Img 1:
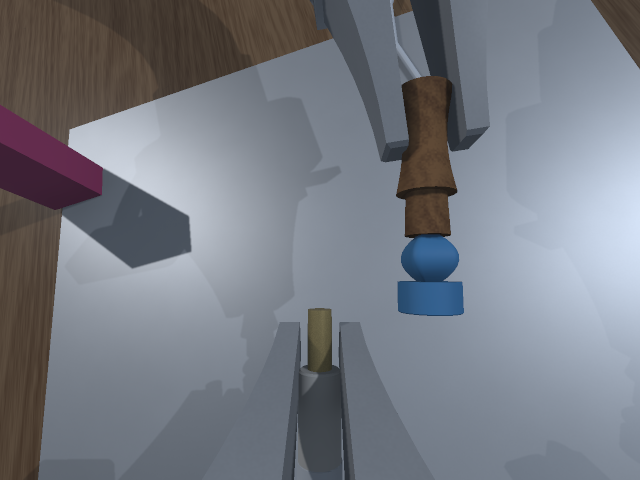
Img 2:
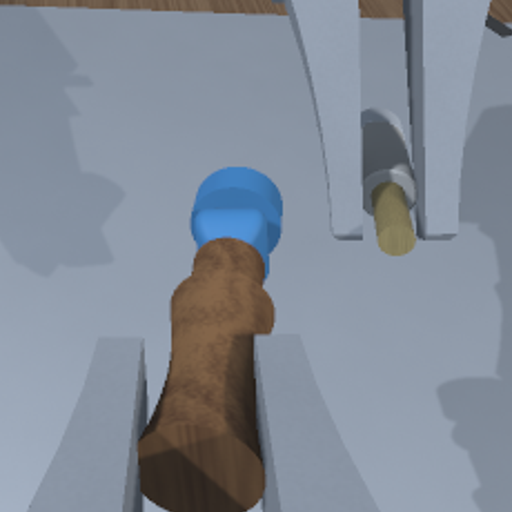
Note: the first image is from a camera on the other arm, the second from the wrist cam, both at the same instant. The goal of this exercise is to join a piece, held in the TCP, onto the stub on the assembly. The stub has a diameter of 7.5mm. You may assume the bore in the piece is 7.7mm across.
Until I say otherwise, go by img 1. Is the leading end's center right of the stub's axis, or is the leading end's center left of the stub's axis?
Right
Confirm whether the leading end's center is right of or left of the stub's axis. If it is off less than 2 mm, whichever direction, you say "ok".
Right
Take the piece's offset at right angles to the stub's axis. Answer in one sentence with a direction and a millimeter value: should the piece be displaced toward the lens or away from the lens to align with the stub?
It should be displaced 4.3 mm away from the lens.
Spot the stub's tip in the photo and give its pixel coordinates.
(319, 309)
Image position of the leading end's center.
(430, 312)
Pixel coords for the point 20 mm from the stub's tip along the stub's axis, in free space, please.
(319, 245)
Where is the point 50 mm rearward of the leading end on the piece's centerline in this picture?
(424, 143)
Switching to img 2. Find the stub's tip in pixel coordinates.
(396, 240)
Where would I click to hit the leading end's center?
(238, 204)
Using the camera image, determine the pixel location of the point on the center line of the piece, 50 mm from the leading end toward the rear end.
(211, 381)
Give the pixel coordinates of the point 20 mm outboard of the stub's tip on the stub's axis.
(408, 303)
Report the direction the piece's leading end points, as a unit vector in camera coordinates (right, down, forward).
[0.15, -0.46, 0.88]
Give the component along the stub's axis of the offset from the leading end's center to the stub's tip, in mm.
0.1 mm
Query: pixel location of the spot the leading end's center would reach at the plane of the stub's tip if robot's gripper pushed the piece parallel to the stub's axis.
(238, 203)
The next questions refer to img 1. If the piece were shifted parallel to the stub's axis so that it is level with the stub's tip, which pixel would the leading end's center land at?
(430, 312)
